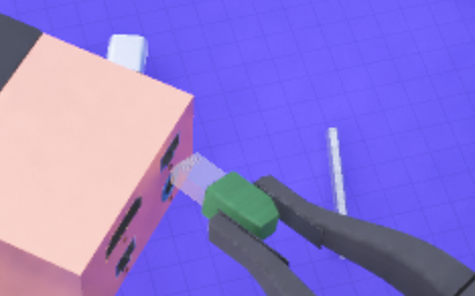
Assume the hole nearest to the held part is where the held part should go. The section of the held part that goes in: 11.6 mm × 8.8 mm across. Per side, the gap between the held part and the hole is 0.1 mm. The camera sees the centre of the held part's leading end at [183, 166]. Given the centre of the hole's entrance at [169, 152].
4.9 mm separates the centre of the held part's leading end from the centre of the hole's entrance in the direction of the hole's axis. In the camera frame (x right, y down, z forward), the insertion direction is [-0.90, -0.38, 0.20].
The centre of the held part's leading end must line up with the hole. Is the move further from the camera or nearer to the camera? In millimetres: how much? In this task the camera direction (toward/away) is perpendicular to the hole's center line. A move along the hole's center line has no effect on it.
Unclear from this view: probably between 9.0 mm nearer and 2.0 mm further. I'd look again from closer, or from another side.
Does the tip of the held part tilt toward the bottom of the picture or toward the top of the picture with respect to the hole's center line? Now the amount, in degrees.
Up, 12°
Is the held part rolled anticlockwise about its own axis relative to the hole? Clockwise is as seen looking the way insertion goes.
No
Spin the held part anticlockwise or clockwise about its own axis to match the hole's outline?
Anticlockwise
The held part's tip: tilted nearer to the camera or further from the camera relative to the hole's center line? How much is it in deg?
Further, 13°
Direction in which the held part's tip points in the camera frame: [-0.75, -0.52, 0.42]
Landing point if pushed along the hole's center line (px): [169, 161]
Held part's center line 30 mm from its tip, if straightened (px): [267, 202]
